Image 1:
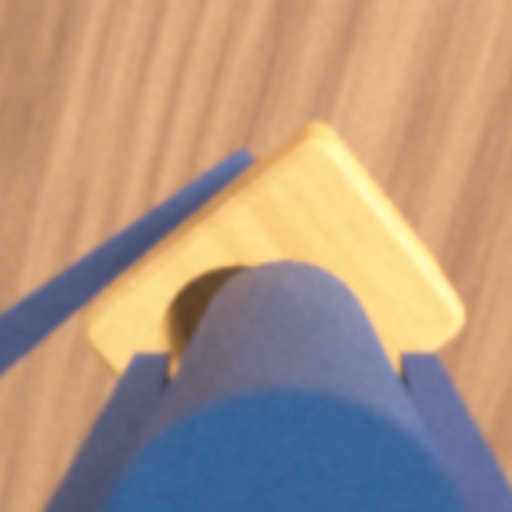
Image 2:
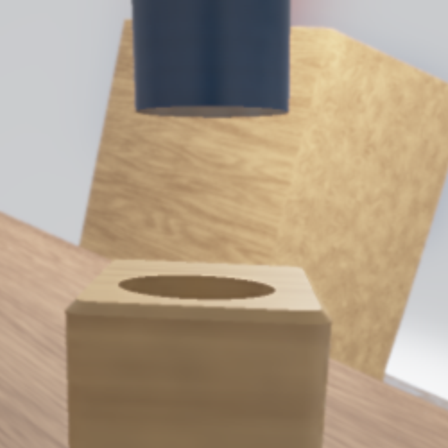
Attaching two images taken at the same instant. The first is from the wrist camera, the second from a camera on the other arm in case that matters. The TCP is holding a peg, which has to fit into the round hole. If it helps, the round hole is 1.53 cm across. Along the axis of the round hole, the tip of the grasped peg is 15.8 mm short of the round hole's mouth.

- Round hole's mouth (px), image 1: (238, 343)
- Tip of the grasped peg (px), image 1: (286, 345)
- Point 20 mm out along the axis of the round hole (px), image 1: (229, 384)
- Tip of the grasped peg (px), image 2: (212, 112)
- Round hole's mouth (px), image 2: (197, 286)
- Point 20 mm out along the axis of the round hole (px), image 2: (202, 59)
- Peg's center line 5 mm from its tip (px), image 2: (211, 55)
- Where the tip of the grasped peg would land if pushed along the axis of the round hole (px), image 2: (207, 279)
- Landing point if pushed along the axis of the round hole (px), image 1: (287, 316)

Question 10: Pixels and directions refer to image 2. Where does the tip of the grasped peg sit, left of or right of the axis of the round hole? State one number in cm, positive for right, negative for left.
0.1

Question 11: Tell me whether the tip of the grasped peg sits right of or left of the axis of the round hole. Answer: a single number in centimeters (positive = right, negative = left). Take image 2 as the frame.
0.1

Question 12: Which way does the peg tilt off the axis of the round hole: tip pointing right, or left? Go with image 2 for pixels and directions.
Right

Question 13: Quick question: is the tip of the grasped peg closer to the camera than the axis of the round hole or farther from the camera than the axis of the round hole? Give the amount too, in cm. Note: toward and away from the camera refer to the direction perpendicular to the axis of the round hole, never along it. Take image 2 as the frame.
Farther, 0.5 cm

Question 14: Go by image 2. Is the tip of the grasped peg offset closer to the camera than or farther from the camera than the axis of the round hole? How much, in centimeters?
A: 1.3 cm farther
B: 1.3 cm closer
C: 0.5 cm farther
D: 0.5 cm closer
C

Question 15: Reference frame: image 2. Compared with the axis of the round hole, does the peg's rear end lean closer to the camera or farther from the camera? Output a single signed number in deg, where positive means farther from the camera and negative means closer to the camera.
3

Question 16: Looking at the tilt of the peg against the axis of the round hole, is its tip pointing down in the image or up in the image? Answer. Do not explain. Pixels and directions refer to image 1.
Down
